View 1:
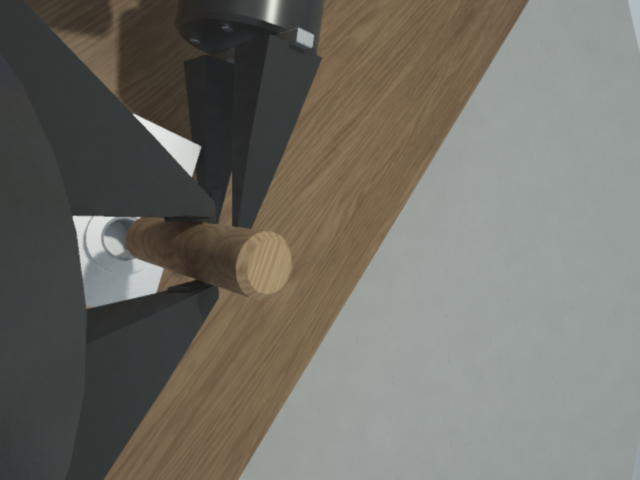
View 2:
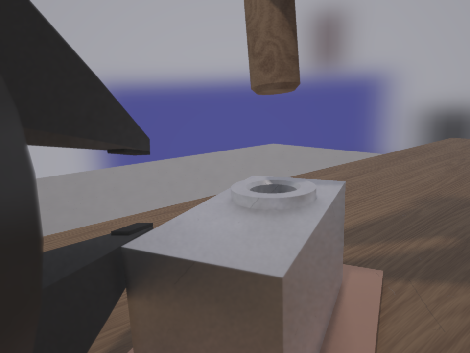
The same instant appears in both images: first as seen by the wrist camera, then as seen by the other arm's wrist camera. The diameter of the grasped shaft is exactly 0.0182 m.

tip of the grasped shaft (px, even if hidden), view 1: [147, 238]
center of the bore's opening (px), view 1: [126, 237]
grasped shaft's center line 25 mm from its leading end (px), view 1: [174, 244]
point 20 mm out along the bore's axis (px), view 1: [139, 237]
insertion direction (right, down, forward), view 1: [-0.64, 0.01, 0.77]
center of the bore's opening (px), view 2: [272, 186]
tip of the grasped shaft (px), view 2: [275, 91]
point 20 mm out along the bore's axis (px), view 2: [272, 134]
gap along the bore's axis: 36 mm
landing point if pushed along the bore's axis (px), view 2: [276, 185]
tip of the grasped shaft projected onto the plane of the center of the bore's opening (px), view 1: [122, 238]
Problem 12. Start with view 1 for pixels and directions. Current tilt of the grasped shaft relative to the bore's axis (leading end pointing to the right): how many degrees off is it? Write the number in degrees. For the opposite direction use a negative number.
-3.7
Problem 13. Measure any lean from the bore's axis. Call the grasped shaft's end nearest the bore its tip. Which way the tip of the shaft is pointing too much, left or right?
It points too much to the left.
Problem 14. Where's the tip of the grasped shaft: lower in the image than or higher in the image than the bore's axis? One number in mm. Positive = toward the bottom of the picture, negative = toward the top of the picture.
0
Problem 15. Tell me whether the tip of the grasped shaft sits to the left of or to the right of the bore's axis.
left
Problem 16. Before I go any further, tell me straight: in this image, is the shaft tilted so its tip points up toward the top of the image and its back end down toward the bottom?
Yes
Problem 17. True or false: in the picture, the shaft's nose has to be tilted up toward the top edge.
False
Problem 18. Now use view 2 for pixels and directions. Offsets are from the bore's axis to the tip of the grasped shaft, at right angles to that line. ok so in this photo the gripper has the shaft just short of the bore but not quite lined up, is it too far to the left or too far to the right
too far to the right
